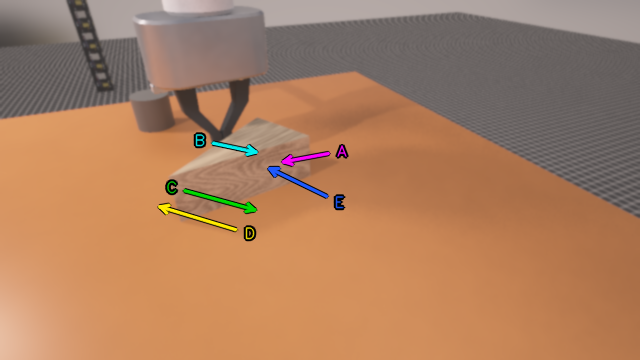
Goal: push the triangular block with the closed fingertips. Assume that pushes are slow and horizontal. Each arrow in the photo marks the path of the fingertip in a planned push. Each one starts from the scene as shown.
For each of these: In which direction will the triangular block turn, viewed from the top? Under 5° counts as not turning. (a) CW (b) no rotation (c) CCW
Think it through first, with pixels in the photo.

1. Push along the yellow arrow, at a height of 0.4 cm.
Center of mass: (252, 161)
Path: (235, 229) to (160, 206)
Looking along the push, its line passes 6.4 cm left of the center of mass.
Pushing on the left turns it clockwise.
Answer: a

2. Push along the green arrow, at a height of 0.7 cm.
Center of mass: (252, 161)
Path: (184, 190) to (254, 209)
Looking along the push, its line passes 4.3 cm right of the center of mass.
Pushing on the right turns it counterclockwise.
Answer: c
